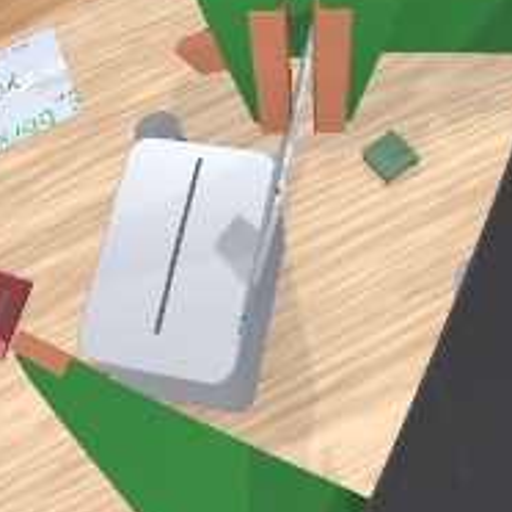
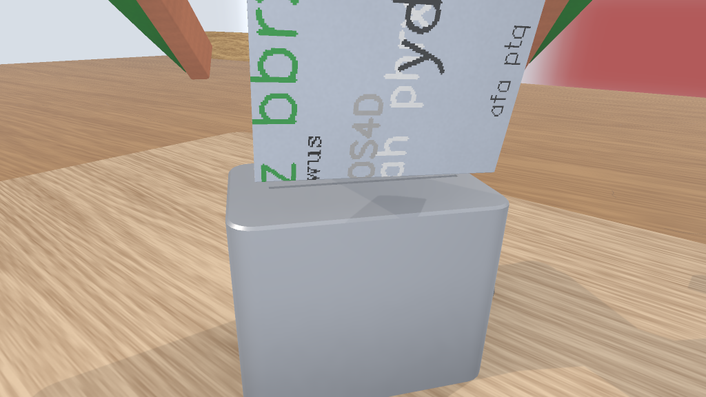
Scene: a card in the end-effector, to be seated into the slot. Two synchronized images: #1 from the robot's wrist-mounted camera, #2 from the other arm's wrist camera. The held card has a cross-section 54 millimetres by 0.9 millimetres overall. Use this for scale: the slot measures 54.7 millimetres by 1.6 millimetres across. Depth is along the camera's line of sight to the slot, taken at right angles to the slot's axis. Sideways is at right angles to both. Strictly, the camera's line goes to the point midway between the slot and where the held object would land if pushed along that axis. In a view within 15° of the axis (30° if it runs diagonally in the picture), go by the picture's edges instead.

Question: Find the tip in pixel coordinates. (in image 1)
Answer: [256, 254]
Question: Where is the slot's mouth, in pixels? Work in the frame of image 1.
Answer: [178, 241]
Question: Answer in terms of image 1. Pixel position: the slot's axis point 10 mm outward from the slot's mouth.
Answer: [171, 227]
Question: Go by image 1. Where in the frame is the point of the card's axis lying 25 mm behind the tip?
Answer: [266, 216]
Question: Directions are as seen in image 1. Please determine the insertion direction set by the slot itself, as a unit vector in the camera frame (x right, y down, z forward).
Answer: [0.03, 0.25, 0.97]
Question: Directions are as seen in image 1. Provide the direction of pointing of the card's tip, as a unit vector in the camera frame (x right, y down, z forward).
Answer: [-0.15, 0.24, 0.96]
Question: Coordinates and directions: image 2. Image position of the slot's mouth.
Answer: [368, 181]
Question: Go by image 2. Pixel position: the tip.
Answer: [382, 176]
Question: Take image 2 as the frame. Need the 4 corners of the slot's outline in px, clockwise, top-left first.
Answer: [271, 186], [453, 174], [455, 176], [272, 188]
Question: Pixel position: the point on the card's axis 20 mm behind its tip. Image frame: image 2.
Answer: [395, 85]
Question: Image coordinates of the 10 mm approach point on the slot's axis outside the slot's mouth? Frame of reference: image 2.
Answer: [369, 146]
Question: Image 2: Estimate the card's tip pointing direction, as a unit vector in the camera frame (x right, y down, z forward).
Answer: [-0.08, 0.85, 0.53]
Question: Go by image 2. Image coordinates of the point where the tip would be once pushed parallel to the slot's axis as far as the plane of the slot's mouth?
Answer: [380, 218]
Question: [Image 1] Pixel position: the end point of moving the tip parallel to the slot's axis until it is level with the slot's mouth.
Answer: [259, 267]
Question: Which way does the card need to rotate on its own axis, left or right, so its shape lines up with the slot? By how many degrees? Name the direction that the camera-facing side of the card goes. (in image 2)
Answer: 0°
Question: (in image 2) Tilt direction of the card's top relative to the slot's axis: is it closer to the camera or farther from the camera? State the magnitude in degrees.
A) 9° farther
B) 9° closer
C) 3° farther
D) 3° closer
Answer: B
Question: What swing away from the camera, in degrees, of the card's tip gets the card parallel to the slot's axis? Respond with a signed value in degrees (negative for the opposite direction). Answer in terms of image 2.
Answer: -9
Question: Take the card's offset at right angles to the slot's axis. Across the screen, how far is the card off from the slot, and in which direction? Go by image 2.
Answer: 3.4 mm to the right
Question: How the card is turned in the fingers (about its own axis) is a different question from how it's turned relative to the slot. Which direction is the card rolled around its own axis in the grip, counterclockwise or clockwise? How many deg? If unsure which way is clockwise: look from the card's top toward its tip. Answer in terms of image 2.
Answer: 11° clockwise
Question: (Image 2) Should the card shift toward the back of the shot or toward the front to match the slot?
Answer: Toward the back
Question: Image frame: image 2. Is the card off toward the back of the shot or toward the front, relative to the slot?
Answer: Toward the front
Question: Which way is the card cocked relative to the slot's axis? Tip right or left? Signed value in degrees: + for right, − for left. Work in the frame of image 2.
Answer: -4
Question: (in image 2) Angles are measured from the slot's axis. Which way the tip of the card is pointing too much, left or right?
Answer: It points too much to the left.
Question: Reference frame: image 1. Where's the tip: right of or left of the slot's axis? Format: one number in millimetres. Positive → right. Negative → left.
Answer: 18.6
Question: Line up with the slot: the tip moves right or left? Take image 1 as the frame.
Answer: Left
